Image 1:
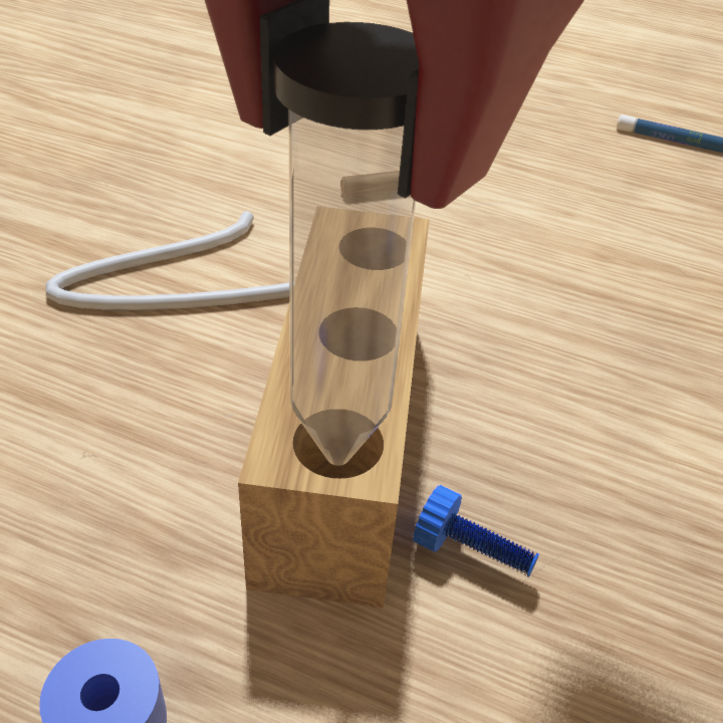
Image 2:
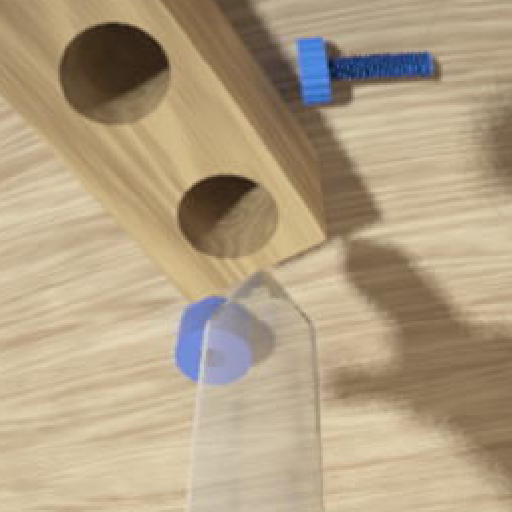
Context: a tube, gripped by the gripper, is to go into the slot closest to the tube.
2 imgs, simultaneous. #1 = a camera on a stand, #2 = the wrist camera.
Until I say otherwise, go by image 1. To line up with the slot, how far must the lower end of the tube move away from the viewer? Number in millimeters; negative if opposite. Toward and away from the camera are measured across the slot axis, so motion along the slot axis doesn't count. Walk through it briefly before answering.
Image 1: tip at (338, 456), slot at (338, 442)
Image 2: tip at (261, 280), slot at (227, 218)
Let g be the gap along the axis, d the offset away from image 1's camera, and s the offset to the right in image 1
s ≈ 0.1 mm
In image 1 it looks -3.3 mm out along the axis: 0.65 g + 0.76 d = -3.3
In image 2 it looks 13.8 mm out along the axis: 0.52 g - 0.61 d - 0.6 s = 13.8
Solving: g = 10.8 mm, d = -13.5 mm
Answer: 13.5
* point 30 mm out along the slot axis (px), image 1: (342, 361)
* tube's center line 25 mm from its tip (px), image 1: (342, 385)
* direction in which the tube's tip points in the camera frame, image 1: [-0.05, 0.72, 0.69]
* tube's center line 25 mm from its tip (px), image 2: (259, 352)
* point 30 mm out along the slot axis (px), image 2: (218, 293)
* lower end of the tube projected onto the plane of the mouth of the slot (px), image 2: (262, 254)
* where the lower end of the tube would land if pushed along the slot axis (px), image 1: (336, 483)
